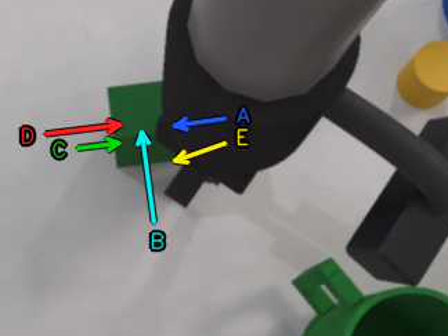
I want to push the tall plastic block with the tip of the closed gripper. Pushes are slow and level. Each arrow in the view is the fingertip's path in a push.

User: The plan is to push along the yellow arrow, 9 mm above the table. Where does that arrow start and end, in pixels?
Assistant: From (224, 143) to (175, 160)

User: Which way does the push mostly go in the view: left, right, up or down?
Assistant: left

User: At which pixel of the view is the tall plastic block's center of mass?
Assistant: (152, 125)

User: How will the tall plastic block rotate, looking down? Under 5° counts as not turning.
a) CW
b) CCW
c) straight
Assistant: a
